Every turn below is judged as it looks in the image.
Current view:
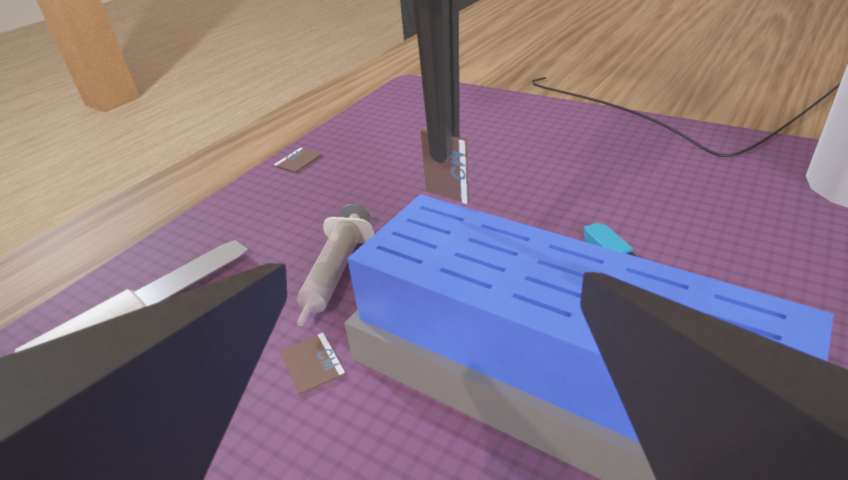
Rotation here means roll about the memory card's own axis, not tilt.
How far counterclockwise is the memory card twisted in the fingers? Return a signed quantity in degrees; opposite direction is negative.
-4

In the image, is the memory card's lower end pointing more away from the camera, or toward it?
away
